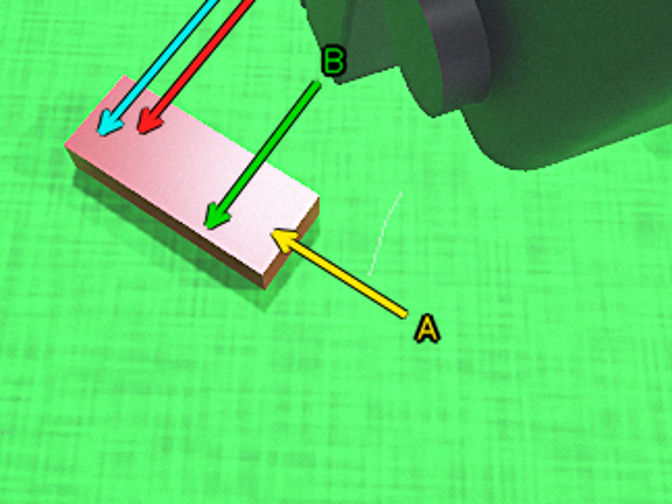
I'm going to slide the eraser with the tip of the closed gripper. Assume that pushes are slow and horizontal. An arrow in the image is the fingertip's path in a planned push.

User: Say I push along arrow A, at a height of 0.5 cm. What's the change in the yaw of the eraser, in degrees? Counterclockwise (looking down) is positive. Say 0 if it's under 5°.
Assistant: 0
